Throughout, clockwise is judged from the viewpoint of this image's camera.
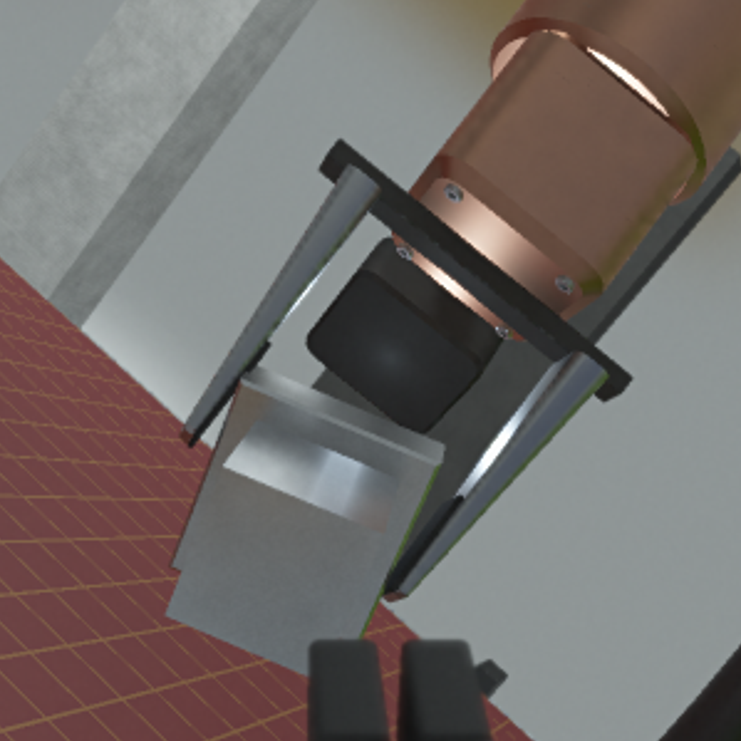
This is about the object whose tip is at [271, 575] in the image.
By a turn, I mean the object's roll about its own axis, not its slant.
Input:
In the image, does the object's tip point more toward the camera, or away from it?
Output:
toward

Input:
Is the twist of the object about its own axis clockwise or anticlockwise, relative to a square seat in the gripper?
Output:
anticlockwise
